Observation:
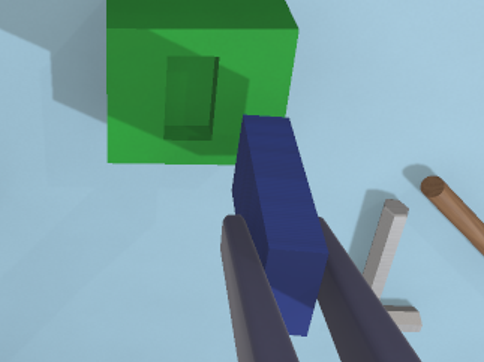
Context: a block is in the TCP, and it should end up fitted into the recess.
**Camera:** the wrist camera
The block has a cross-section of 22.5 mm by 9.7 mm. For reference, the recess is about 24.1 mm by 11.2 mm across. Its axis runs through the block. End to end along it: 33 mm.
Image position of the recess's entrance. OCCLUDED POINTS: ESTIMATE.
(190, 100)

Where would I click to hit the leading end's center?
(259, 155)

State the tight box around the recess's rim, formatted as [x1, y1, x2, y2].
[163, 56, 219, 140]

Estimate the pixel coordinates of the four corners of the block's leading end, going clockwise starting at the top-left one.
(242, 114), (289, 117), (274, 193), (231, 190)

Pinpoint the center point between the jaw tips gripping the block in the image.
(269, 228)

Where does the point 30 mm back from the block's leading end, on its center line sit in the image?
(285, 280)

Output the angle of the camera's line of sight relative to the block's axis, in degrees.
45°

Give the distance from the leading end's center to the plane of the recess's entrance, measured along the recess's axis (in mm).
6.9 mm

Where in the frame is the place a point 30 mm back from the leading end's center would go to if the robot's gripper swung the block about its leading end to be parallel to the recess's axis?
(295, 280)

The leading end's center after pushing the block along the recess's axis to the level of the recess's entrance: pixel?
(252, 133)

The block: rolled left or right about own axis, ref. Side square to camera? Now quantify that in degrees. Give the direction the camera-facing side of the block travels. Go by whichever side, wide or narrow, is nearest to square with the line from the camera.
Right, 16°

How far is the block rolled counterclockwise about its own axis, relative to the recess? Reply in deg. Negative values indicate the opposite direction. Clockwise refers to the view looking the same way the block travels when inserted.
-1

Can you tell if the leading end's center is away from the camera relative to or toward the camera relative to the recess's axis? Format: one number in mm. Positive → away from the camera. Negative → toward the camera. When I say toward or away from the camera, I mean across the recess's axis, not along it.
12.9

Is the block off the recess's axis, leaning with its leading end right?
Yes

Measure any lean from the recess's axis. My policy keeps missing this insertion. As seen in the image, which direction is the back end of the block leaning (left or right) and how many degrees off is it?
Left, 3 degrees

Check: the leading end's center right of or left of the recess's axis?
Right

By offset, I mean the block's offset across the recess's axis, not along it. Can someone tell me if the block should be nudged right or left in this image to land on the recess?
It should be nudged left.
